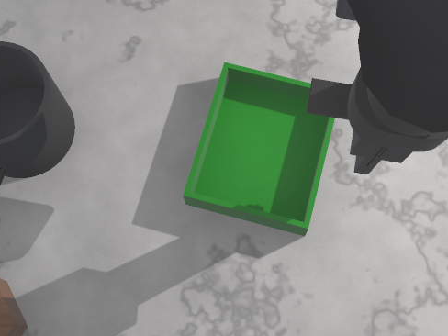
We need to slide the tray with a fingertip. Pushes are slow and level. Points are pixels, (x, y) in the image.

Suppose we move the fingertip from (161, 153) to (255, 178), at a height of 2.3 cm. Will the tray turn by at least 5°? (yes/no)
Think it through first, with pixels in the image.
In the image, it goes mostly right.
The center of mass is at (263, 149). Projected to the push's height, it's at (264, 143).
The push's line passes below the center of mass.
Pushing right, below the center of mass, turns it counterclockwise.
Answer: yes
